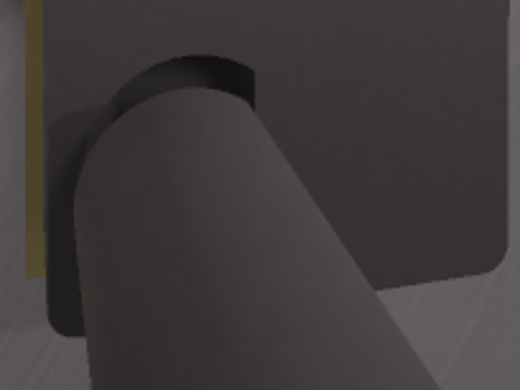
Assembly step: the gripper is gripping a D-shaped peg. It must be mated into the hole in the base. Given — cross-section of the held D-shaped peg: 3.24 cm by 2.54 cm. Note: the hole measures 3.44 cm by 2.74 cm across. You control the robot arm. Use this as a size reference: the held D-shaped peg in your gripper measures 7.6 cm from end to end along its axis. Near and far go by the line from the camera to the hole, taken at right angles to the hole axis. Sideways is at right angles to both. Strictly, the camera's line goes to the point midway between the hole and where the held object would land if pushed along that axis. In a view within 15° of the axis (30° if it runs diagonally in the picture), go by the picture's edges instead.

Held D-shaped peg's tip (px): [186, 199]
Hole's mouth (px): [192, 163]
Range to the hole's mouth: 15.0 cm
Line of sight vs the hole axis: 26.4 degrees
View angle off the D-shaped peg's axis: 27.9 degrees
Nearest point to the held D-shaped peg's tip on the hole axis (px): [205, 194]
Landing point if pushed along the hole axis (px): [174, 167]

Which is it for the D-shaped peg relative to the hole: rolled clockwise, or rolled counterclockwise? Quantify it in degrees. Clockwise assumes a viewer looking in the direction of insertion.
0.0 degrees
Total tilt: 0.1 degrees
